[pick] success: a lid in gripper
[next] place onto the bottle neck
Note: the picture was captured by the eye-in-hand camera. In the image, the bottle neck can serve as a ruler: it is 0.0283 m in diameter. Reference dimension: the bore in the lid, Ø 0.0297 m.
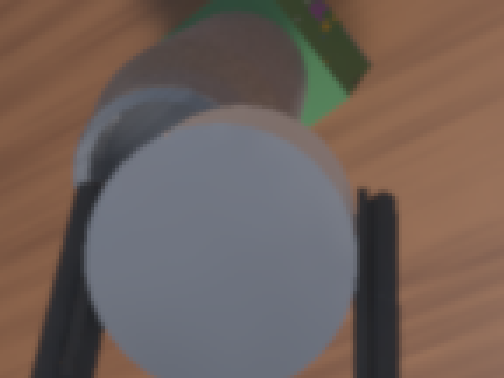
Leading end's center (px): (241, 218)
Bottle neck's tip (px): (162, 174)
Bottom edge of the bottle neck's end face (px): (163, 261)
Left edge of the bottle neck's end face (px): (75, 173)
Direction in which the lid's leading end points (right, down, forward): [0.07, -0.01, 1.00]
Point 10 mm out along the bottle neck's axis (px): (150, 189)
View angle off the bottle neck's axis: 16°
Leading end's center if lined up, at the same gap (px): (151, 188)
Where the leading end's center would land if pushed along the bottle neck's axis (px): (247, 202)
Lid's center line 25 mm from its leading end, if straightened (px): (221, 270)
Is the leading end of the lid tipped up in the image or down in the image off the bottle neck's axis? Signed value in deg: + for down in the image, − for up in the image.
+4
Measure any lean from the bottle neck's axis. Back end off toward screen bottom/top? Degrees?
Toward screen top, 4°
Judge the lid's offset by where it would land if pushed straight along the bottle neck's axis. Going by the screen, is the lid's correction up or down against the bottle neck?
The correction is up on the screen.
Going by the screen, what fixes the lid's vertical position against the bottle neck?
Bring it higher
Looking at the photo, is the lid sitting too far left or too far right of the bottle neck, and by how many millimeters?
Too far right, 13.2 mm
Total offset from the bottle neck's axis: 13.8 mm
